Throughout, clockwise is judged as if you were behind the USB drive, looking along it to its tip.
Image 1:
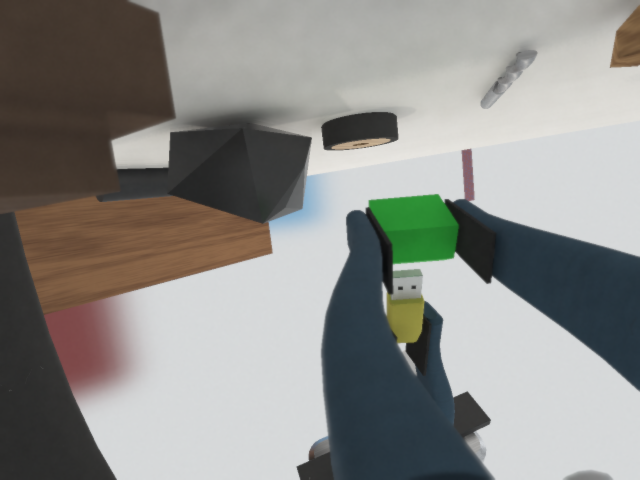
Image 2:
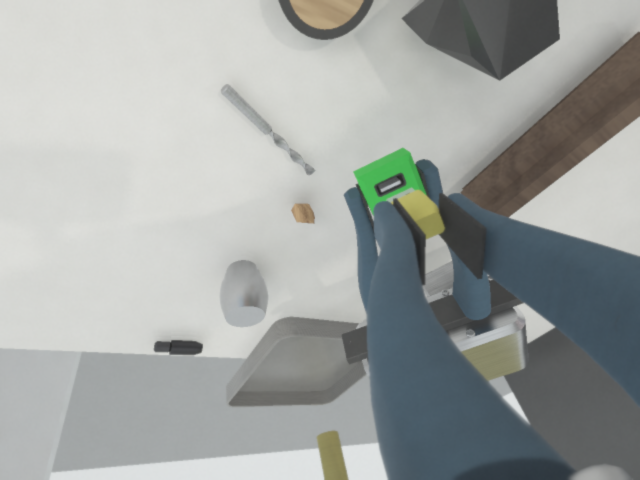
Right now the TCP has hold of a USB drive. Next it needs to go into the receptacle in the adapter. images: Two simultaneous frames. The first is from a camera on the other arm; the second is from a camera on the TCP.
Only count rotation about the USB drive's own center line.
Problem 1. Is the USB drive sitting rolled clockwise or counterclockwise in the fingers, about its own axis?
counterclockwise

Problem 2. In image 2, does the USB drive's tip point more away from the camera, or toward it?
away

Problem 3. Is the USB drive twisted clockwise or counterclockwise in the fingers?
counterclockwise
